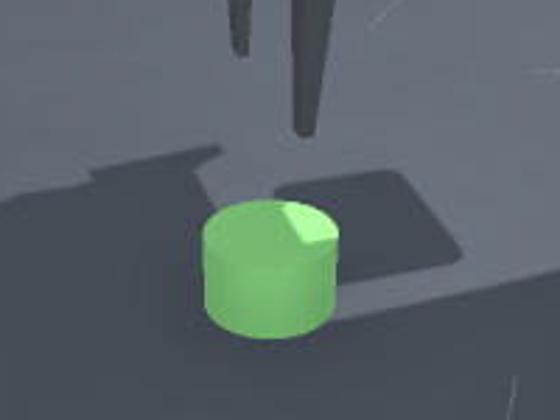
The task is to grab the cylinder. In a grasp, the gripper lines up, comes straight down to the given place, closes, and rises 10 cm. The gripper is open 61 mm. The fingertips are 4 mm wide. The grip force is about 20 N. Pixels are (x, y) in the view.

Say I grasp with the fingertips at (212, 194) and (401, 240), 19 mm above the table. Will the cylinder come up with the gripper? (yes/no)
no
